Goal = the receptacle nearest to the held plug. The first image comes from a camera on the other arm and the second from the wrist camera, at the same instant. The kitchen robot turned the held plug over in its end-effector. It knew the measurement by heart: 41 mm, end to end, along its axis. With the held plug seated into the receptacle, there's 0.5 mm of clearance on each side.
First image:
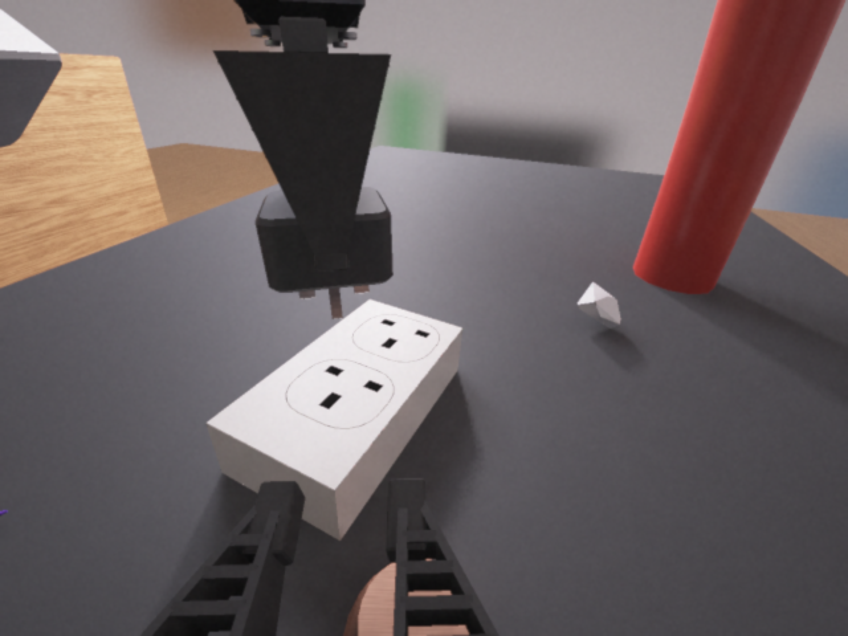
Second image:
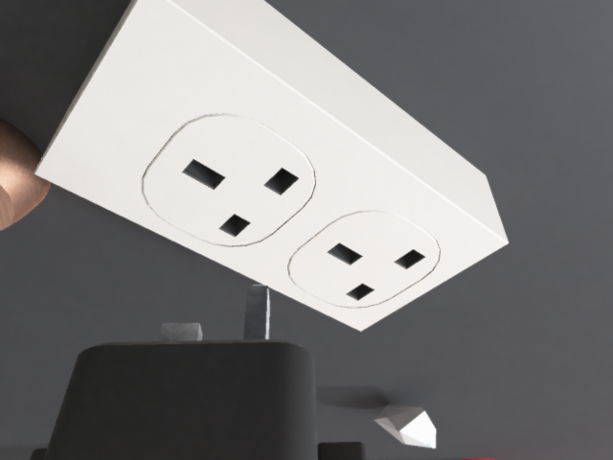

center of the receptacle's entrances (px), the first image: (341, 390)
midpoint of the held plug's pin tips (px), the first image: (336, 305)
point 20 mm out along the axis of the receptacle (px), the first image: (338, 354)
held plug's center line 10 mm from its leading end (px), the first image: (333, 282)
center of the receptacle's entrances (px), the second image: (228, 188)
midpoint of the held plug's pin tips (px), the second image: (217, 326)
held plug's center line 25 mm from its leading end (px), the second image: (204, 442)
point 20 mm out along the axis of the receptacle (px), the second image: (219, 244)
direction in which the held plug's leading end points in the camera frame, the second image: [-0.02, -0.70, 0.71]
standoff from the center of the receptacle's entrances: 42.8 mm
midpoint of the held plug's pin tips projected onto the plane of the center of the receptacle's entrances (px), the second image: (236, 190)
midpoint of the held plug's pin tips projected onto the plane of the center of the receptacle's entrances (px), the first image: (342, 386)
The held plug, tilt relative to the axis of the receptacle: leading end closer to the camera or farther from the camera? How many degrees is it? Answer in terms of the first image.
closer, 1 degree
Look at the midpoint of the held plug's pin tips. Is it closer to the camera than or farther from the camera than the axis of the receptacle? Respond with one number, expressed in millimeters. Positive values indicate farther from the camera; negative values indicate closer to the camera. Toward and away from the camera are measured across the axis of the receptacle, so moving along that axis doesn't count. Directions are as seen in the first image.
2.3
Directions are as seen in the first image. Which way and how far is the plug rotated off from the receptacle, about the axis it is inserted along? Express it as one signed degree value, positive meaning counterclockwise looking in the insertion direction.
+40°
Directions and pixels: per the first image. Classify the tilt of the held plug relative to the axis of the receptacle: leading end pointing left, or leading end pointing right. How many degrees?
right, 2 degrees
